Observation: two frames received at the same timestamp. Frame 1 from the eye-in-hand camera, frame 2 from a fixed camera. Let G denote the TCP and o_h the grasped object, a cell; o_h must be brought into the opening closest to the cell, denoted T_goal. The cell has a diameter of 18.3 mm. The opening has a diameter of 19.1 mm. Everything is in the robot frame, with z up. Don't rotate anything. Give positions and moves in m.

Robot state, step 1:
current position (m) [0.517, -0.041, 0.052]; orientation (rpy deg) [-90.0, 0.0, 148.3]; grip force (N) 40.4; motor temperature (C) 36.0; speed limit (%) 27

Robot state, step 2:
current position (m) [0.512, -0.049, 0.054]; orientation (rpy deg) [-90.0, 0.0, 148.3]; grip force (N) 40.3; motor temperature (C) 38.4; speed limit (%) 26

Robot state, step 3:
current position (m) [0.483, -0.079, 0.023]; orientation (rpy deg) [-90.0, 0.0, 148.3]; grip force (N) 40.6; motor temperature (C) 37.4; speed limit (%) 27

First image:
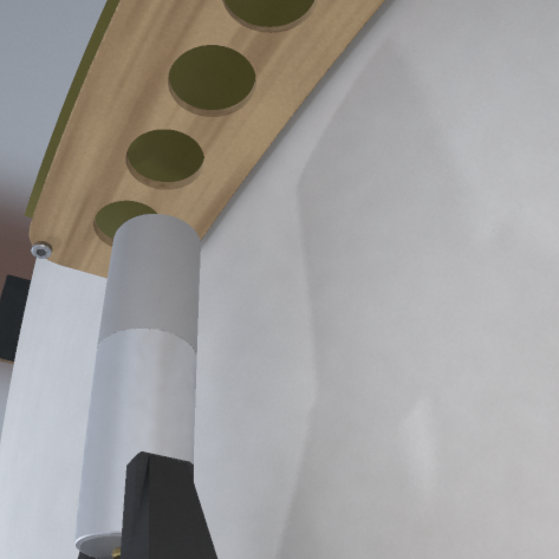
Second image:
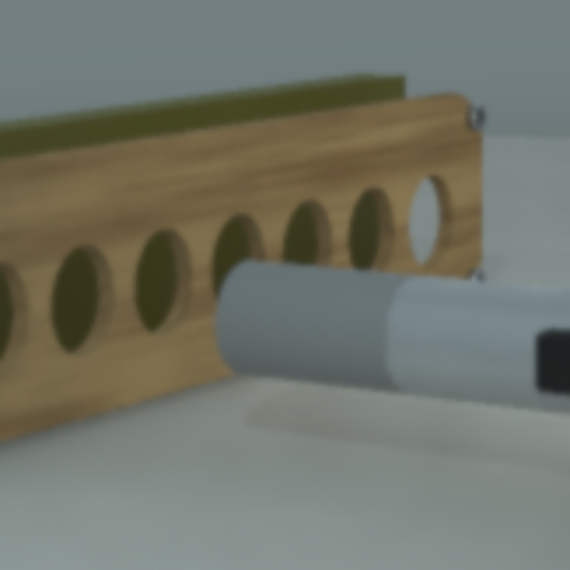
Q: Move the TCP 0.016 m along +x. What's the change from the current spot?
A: [0.016, 0.000, 0.000]

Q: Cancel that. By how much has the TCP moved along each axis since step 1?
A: [-0.034, -0.038, -0.029]
